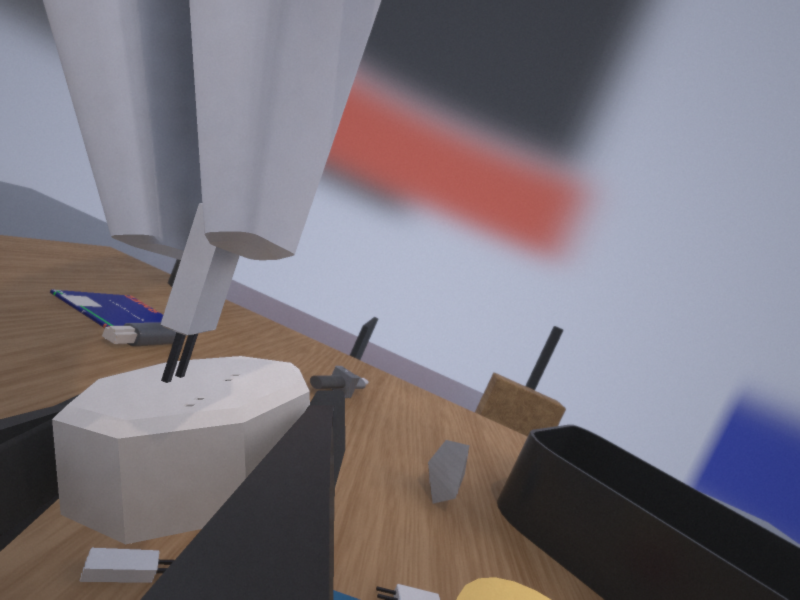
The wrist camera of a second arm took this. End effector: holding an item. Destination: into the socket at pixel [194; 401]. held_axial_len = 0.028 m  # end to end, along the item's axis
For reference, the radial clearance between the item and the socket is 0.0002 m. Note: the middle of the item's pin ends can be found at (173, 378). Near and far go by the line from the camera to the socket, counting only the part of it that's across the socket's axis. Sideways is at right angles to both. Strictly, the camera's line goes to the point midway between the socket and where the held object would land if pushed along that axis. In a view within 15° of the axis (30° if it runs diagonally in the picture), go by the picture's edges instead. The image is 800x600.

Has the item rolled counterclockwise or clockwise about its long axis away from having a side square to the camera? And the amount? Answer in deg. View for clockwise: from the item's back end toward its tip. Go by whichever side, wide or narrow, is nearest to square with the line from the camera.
Clockwise, 29 degrees
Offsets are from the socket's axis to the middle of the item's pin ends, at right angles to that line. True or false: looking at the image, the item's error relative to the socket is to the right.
False
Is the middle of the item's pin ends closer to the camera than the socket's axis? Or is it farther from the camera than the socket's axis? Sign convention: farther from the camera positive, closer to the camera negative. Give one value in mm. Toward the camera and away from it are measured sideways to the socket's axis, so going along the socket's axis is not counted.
-7
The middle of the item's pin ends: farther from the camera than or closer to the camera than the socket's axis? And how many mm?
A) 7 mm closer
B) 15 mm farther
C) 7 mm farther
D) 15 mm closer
A
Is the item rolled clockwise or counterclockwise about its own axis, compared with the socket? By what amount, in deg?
Clockwise, 3 degrees
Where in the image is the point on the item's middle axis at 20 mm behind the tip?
(211, 261)
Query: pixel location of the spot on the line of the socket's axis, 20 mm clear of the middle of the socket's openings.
(189, 290)
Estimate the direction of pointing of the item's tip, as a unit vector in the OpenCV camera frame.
[-0.33, 0.94, 0.06]
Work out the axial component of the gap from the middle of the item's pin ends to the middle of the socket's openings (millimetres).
6 mm
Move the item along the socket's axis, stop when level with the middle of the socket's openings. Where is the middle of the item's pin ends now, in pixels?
(175, 416)
